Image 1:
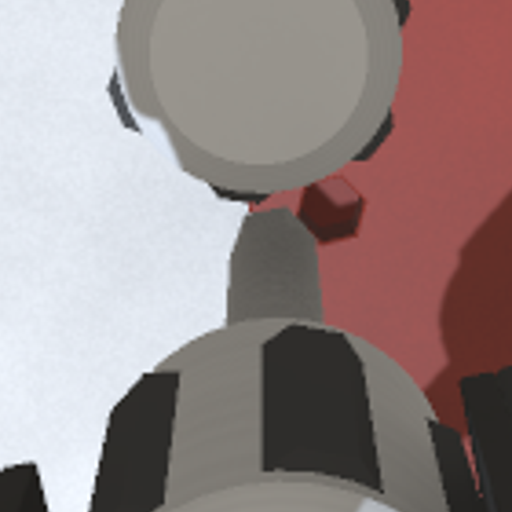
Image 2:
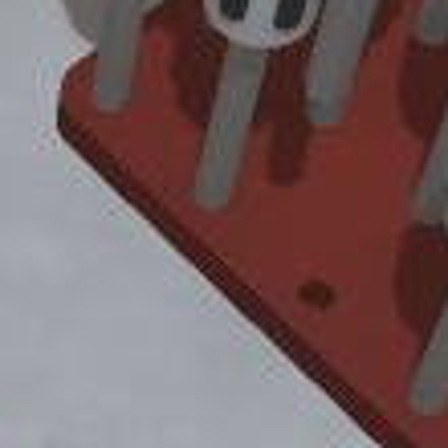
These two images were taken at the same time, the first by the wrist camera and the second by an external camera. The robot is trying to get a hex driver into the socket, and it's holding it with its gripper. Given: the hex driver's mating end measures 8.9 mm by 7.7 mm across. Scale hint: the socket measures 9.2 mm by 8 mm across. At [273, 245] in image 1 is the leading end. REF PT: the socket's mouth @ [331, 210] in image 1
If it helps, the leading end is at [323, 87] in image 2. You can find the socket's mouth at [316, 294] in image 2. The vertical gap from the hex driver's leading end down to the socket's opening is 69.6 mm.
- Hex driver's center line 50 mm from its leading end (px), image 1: [276, 372]
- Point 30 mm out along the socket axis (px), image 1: [338, 259]
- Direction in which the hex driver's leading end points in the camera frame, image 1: [-0.04, -0.29, 0.96]
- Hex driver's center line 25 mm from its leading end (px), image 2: [347, 9]
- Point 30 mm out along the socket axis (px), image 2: [342, 220]
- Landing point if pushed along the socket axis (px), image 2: [266, 272]
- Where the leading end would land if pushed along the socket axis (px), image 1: [270, 133]
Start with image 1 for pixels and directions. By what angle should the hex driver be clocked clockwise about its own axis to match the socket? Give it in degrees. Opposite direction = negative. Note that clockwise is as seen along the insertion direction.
-3
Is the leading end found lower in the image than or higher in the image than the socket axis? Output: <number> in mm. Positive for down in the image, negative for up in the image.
-10.3
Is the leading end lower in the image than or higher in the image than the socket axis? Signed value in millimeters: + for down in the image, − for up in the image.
-10.3
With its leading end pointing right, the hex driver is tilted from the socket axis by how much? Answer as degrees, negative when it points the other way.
0
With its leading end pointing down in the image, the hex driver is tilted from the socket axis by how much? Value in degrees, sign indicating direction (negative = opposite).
0
